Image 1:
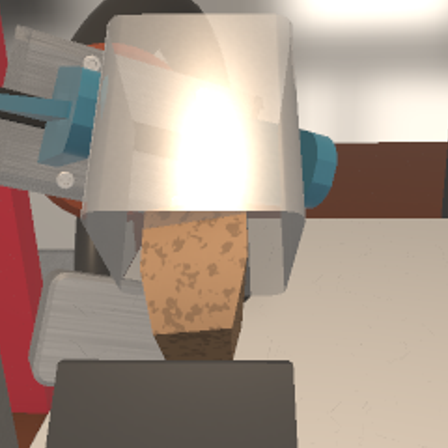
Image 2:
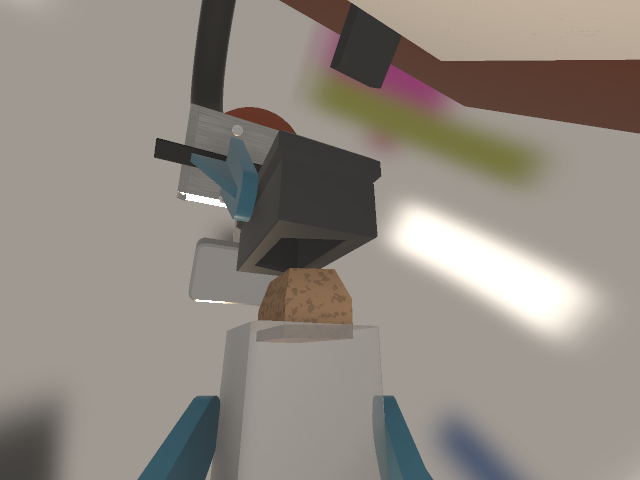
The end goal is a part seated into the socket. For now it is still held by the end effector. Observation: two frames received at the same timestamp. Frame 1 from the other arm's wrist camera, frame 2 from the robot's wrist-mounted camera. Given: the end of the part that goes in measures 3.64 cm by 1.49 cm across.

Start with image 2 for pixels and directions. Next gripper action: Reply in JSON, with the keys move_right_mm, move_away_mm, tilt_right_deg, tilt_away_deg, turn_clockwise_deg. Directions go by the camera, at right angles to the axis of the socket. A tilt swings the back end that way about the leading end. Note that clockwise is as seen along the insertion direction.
{"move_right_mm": -0.8, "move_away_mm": 0.0, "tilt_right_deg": 0, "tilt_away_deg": 0, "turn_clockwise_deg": 0}
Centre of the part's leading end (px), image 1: (196, 349)
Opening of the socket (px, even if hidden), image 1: (189, 392)
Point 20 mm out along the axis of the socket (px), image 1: (193, 263)
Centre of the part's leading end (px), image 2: (296, 277)
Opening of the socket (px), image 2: (294, 257)
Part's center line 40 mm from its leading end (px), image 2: (291, 438)
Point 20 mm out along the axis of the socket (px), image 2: (292, 326)
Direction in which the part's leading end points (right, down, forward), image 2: [0.00, -0.93, 0.36]
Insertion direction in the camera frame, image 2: [0.00, -0.93, 0.36]
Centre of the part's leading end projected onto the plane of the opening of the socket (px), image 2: (297, 257)
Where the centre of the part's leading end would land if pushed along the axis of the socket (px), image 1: (194, 392)
